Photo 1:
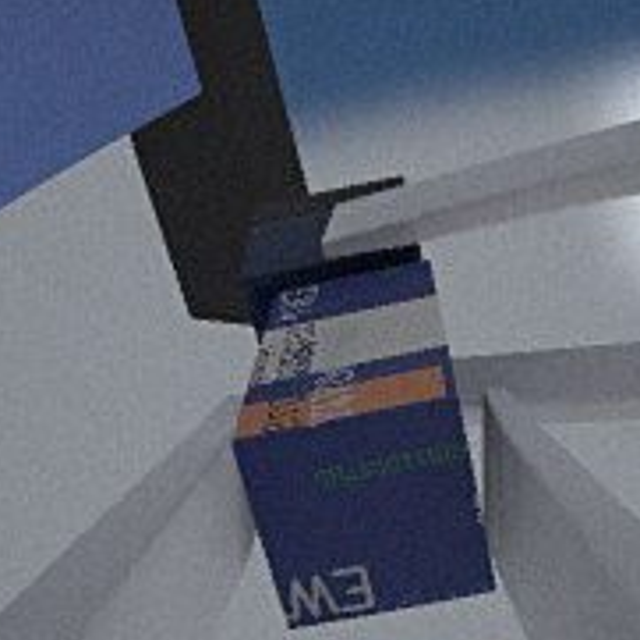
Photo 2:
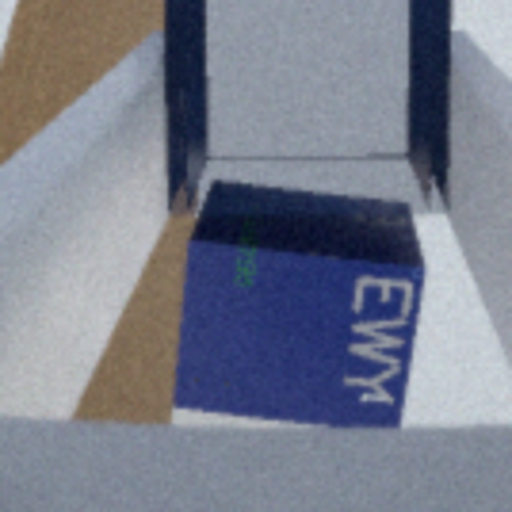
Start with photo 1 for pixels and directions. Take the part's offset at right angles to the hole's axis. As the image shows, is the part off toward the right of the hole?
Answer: Yes
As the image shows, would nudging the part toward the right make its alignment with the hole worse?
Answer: Yes
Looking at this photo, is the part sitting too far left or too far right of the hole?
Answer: It's sitting too far right.
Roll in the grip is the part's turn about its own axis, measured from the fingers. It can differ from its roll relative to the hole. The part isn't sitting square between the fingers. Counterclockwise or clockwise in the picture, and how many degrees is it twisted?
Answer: Counterclockwise, 11.2°
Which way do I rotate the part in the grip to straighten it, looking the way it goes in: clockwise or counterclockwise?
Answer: clockwise
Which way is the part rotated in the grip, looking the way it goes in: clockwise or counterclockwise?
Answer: counterclockwise
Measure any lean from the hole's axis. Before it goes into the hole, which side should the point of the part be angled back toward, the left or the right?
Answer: It should be angled back toward the left.
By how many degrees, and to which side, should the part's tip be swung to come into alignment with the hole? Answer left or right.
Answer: 2.0 degrees, left
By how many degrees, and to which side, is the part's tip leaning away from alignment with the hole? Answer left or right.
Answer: 2.0 degrees, right
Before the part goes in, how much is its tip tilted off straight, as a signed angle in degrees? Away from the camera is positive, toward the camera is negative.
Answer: +6.9°
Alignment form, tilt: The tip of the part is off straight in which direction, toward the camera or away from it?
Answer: The tip is off straight by 6.9° away from the camera.
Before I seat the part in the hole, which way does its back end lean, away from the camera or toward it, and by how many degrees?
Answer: Toward the camera, by 6.9 degrees.
